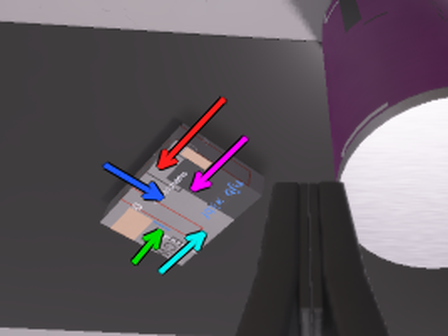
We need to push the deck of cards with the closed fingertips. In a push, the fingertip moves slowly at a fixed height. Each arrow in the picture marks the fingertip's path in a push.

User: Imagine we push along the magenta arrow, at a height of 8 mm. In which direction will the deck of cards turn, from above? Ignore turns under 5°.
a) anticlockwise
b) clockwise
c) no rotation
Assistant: c
